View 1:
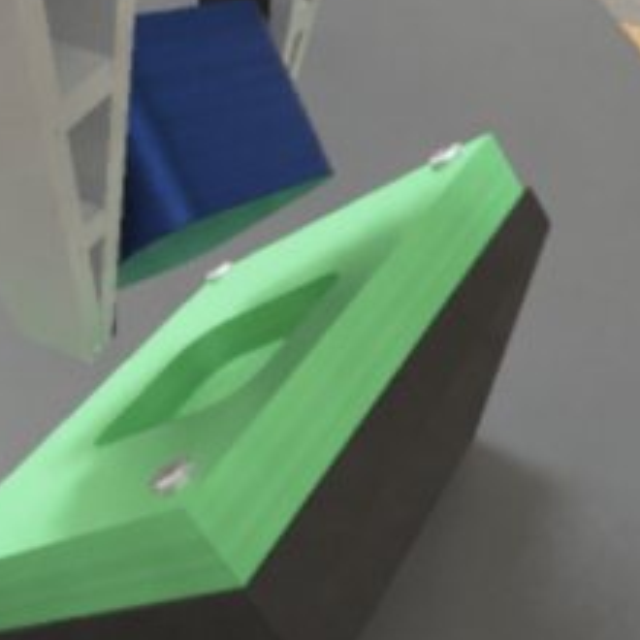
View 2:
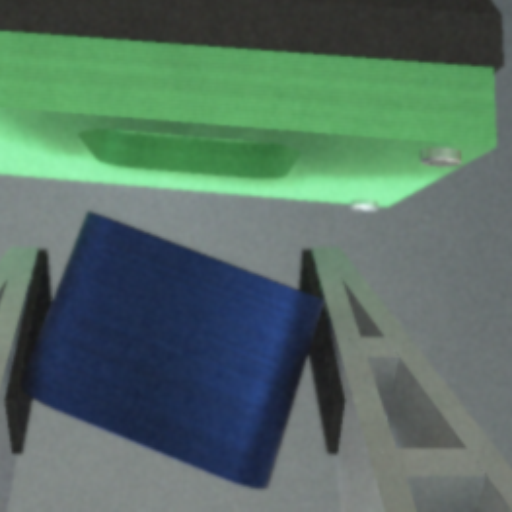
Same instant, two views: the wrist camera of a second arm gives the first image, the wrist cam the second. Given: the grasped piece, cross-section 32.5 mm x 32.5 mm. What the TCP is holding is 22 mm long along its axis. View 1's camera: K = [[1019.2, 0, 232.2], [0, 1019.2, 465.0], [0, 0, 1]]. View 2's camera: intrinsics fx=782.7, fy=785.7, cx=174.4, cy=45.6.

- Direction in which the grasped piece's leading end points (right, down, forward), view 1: [0.43, 0.90, 0.11]
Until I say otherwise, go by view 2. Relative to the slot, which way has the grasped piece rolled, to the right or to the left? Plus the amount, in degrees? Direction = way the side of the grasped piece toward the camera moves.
Right, 2 deg
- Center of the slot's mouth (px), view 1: x=214, y=359
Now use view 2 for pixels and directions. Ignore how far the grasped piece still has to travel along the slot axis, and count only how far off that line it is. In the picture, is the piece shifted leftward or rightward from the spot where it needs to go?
It's shifted rightward.
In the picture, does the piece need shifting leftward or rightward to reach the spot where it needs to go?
It needs shifting leftward.
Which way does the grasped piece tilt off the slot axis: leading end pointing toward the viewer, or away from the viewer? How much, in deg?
Toward, 2 deg
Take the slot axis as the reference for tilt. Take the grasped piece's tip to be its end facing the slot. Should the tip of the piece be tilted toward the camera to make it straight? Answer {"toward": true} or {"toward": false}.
{"toward": false}
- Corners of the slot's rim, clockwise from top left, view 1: x=198, y=332, x=354, y=260, x=238, y=395, x=77, y=456
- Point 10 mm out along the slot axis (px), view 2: x=184, y=220
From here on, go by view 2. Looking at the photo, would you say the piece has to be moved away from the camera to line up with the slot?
Yes
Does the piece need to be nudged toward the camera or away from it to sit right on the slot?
Away from it
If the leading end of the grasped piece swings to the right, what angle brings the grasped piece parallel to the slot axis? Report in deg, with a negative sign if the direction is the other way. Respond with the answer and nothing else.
-15
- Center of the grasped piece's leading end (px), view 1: x=186, y=247
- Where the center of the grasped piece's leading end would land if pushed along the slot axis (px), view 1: x=256, y=349
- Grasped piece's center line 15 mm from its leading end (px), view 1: x=133, y=135
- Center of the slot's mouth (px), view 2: x=189, y=156
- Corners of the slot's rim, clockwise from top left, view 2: x=70, y=126, x=306, y=145, x=283, y=181, x=100, y=165
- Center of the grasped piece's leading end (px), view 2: x=201, y=256
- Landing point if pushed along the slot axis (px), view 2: x=210, y=145
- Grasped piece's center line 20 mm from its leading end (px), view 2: x=151, y=401
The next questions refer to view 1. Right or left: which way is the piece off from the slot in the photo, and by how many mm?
Right, 5.4 mm
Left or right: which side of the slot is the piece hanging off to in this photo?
right
